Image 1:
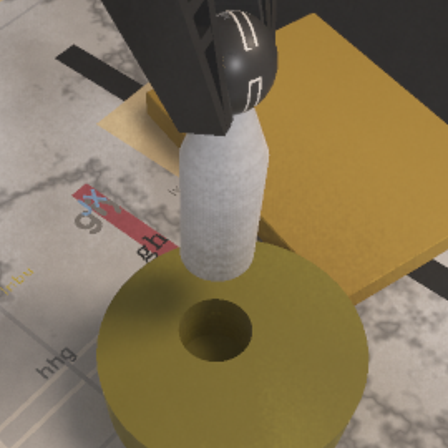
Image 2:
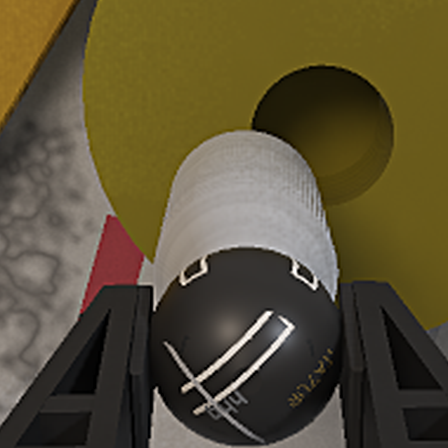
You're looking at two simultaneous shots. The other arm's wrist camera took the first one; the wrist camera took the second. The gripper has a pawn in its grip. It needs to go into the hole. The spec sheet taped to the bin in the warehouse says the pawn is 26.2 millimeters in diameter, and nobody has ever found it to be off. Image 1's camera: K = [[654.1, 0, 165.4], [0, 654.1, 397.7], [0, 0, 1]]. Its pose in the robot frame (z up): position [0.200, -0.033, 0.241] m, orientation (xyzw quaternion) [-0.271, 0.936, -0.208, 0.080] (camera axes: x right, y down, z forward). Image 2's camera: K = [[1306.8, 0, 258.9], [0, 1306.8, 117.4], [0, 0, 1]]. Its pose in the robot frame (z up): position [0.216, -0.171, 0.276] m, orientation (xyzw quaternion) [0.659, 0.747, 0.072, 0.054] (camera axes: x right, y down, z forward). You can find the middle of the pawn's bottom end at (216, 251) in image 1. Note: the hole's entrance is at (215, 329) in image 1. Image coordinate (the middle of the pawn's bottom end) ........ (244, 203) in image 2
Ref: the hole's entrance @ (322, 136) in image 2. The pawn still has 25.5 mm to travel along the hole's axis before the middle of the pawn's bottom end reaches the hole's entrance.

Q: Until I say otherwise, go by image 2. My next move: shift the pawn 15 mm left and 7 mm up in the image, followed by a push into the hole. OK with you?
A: No. That move goes the wrong way. Shift the pawn 15 mm right and 7 mm up in the image. Then slide it straight in.
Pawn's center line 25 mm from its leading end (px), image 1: (220, 202)
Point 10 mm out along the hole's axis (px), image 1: (216, 315)
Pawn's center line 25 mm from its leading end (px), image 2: (245, 239)
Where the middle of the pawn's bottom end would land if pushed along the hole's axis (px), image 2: (244, 171)
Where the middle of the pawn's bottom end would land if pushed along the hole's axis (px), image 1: (214, 293)
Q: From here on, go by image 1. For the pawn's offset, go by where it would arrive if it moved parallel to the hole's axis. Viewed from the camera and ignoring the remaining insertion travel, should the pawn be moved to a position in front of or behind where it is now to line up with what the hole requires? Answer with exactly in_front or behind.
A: in_front
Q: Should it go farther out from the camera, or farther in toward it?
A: Farther in toward the camera, 17 mm.
